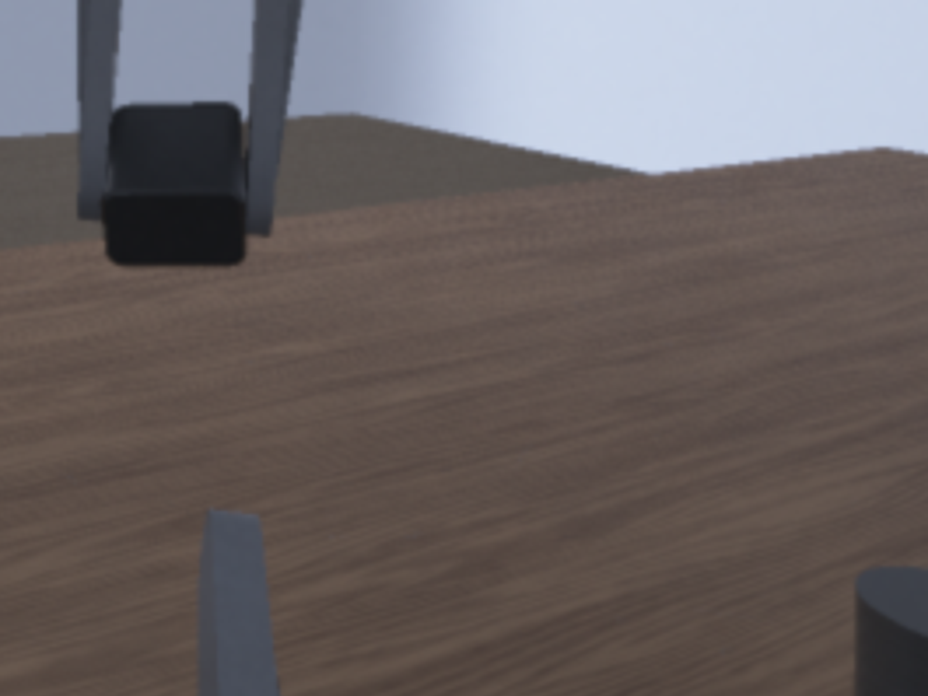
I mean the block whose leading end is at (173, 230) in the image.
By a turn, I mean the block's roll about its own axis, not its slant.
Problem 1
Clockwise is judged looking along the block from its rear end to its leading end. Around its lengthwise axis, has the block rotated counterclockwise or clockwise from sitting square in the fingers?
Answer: clockwise
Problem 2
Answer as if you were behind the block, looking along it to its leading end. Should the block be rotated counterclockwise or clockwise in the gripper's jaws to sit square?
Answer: counterclockwise
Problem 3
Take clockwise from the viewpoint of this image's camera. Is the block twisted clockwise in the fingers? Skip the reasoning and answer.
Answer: no
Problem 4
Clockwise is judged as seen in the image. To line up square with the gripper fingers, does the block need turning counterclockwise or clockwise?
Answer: clockwise
